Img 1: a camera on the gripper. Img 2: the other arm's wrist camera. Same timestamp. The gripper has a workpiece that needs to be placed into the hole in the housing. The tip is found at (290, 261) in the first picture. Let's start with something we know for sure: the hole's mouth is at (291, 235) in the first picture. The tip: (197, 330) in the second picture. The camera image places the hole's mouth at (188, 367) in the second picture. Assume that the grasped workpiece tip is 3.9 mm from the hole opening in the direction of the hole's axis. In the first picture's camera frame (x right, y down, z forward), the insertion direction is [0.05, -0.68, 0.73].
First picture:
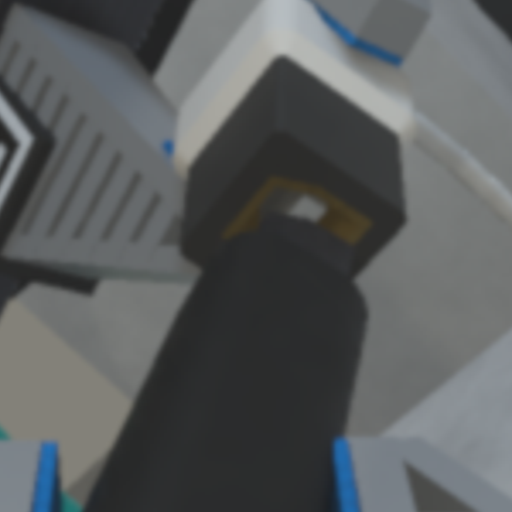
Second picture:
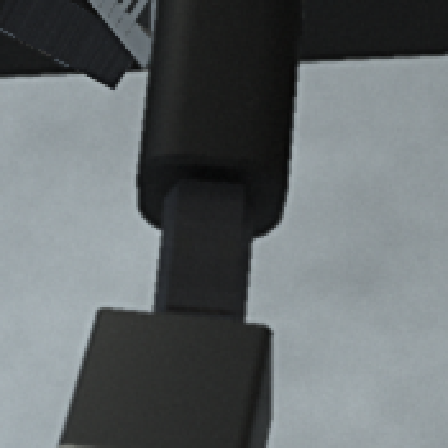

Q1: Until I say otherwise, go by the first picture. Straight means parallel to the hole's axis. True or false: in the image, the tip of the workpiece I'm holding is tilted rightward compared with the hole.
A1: True

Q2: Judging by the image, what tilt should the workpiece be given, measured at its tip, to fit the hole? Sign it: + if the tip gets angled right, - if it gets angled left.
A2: -7°

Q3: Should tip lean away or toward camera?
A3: toward

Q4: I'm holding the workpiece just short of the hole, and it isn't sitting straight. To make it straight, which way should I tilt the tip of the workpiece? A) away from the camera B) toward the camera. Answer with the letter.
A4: B

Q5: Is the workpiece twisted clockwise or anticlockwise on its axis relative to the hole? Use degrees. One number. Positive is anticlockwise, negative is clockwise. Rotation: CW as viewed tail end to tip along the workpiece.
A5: 8

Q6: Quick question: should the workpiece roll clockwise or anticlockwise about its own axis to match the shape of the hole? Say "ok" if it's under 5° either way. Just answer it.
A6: Clockwise
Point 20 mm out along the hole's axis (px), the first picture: (288, 387)
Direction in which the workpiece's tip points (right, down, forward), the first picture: [0.17, -0.52, 0.84]
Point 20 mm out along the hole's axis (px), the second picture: (230, 189)
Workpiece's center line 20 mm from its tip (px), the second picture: (218, 123)
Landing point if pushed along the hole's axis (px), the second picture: (188, 367)
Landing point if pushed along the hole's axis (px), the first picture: (291, 235)

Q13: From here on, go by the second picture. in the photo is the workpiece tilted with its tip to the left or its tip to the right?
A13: right

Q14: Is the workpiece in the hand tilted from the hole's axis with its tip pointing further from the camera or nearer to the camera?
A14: Further

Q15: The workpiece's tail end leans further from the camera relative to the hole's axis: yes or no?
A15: No
